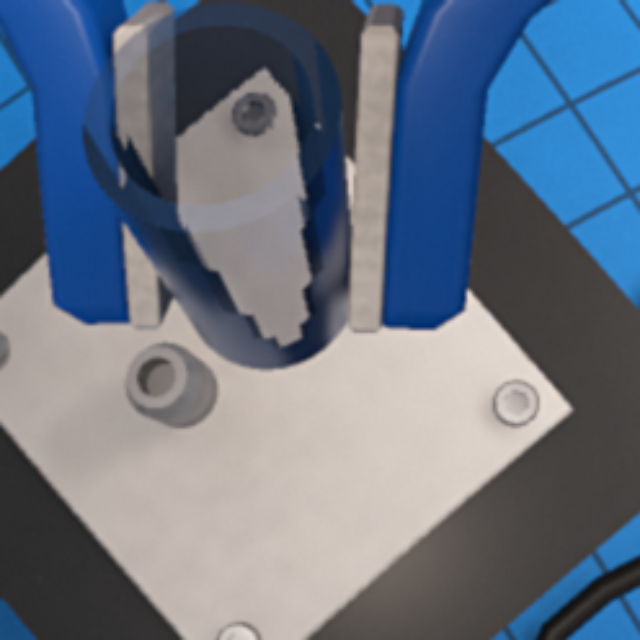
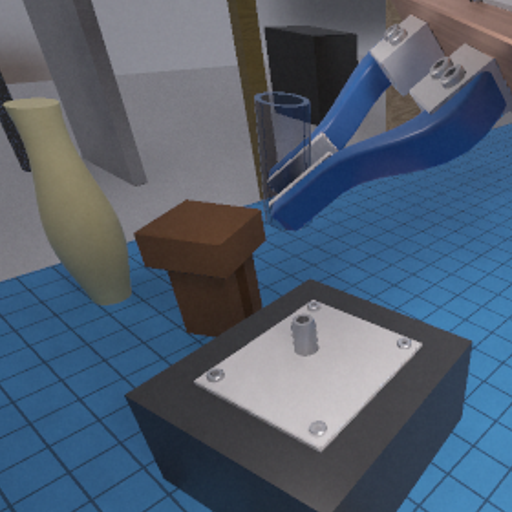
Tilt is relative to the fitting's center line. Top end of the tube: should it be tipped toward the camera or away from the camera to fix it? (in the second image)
away

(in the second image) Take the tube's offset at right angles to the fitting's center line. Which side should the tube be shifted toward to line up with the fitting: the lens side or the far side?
the far side

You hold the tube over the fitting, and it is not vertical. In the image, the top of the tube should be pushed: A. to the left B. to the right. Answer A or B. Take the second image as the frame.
A
